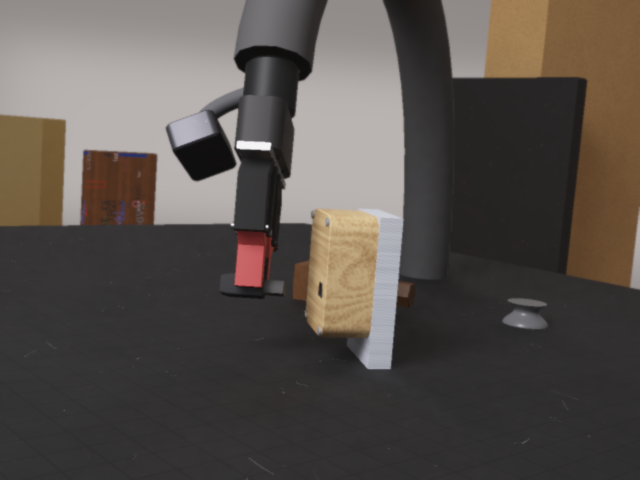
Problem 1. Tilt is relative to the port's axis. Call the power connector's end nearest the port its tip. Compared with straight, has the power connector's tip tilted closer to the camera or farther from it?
Closer to the camera.

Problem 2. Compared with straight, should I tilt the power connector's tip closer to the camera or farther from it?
Farther from the camera.
